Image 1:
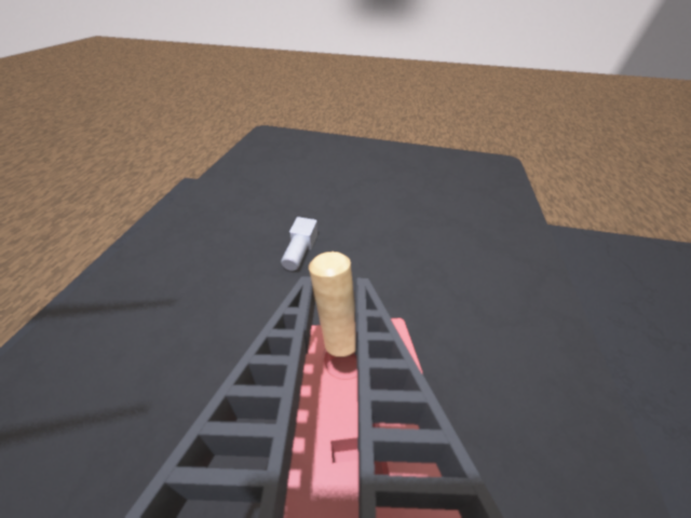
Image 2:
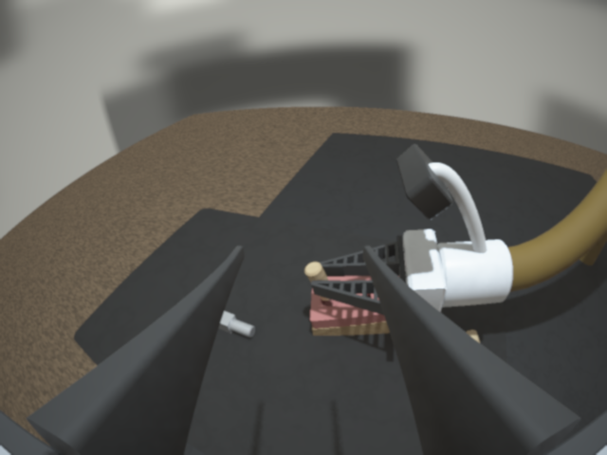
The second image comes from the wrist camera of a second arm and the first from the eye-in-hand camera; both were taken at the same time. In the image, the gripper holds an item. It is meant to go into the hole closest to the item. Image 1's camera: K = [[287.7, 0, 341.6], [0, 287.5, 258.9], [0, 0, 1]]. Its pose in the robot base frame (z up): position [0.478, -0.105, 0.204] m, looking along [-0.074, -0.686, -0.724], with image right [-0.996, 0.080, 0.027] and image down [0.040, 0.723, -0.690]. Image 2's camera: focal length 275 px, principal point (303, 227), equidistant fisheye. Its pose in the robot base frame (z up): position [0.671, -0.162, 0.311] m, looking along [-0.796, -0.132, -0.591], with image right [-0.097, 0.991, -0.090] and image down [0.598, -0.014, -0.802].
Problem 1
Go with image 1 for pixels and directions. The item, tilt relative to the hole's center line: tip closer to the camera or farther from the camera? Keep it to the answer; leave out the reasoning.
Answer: closer
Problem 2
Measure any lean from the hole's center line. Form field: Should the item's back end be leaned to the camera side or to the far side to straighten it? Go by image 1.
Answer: The back end should be leaned 7° to the camera side.
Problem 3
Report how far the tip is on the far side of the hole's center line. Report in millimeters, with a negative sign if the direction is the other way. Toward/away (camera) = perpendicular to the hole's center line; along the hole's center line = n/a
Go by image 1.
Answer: 1.9
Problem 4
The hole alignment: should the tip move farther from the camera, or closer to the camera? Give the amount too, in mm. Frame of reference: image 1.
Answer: closer, 1.9 mm
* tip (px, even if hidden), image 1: (342, 344)
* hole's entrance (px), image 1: (345, 357)
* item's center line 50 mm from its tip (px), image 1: (329, 266)
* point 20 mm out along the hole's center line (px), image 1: (345, 335)
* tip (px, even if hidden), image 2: (327, 294)
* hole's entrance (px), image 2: (330, 298)
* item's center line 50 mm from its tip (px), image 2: (313, 269)
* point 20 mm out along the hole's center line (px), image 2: (328, 287)
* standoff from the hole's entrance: 8.9 mm
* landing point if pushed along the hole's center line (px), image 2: (328, 299)
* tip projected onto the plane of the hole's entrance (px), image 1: (342, 354)
